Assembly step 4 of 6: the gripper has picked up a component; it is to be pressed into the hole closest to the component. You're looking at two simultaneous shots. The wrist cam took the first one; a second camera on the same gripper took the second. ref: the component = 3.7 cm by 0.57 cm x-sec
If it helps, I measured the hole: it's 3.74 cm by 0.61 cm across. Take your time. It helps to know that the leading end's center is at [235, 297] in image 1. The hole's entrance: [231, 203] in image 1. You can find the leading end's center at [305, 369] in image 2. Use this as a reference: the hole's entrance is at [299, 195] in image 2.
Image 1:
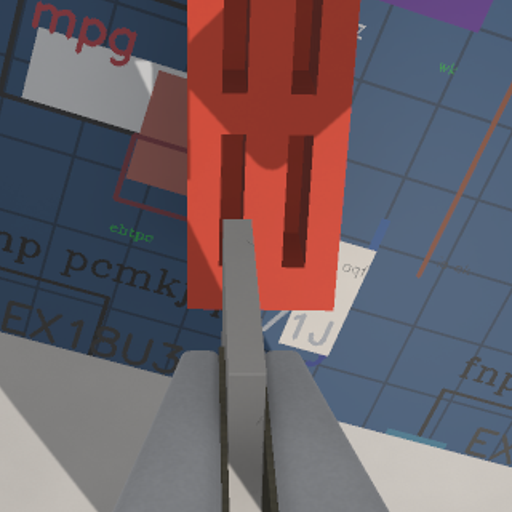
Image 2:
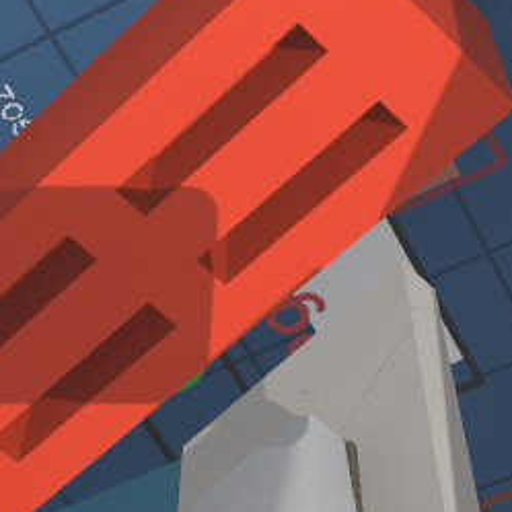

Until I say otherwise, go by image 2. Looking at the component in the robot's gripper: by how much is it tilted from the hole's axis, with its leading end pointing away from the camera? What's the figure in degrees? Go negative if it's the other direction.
1
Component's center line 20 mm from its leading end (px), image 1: [239, 356]
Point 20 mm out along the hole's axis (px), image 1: [233, 240]
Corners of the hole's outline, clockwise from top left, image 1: [221, 134], [246, 134], [241, 267], [218, 266]
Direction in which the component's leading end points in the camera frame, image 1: [0.00, -0.44, 0.90]
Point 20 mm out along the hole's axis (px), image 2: [302, 264]
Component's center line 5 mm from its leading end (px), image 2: [306, 393]
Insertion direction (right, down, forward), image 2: [0.01, -0.45, 0.89]
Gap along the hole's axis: 45 mm
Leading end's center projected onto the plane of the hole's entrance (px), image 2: [299, 195]
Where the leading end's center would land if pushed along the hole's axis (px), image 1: [231, 202]
